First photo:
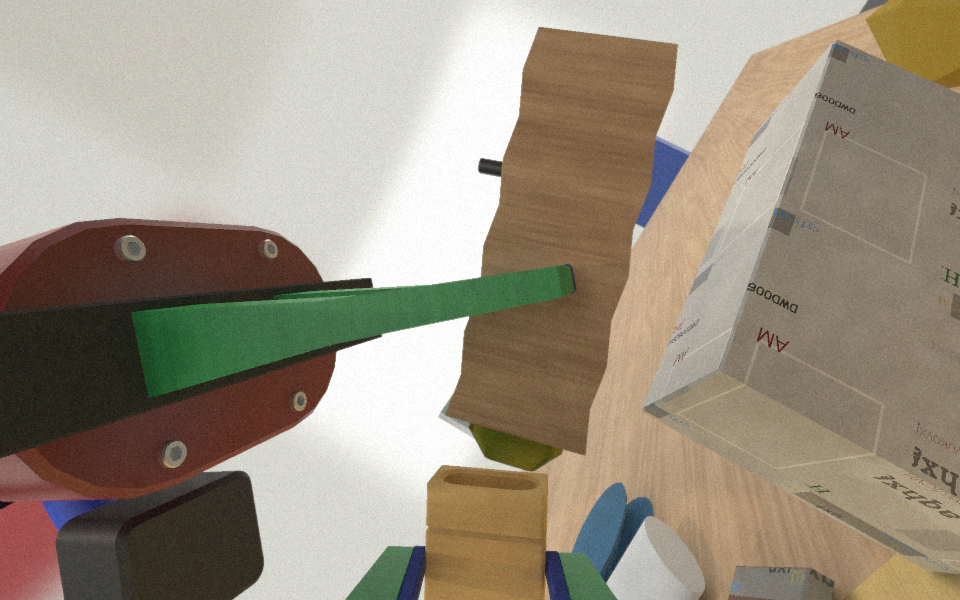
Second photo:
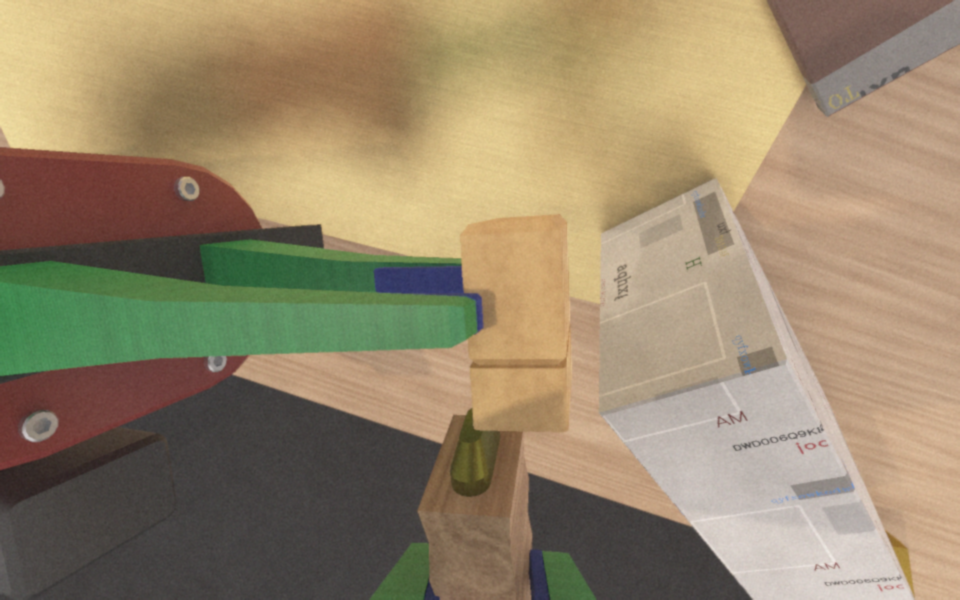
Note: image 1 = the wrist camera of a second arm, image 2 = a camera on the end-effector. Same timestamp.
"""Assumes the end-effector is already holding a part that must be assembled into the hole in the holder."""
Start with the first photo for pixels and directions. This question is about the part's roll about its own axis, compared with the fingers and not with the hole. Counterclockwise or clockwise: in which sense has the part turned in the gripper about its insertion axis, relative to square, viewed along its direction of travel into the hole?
Counterclockwise

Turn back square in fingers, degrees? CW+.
+6.6°

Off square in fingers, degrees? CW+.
-6.6°

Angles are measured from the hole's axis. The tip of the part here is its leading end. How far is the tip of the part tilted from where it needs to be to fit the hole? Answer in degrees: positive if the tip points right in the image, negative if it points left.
-11.3°

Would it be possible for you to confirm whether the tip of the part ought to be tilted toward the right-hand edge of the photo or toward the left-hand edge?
It ought to be tilted toward the right-hand edge.

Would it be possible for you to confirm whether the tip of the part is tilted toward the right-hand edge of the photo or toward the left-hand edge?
It is tilted toward the left-hand edge.

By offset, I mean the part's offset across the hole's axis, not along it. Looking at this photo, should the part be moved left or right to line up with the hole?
It should be moved left.

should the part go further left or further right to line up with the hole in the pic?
further left

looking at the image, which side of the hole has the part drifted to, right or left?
right

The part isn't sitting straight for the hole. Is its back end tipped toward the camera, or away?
Toward

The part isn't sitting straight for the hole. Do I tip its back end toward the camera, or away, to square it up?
Away

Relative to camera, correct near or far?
Far
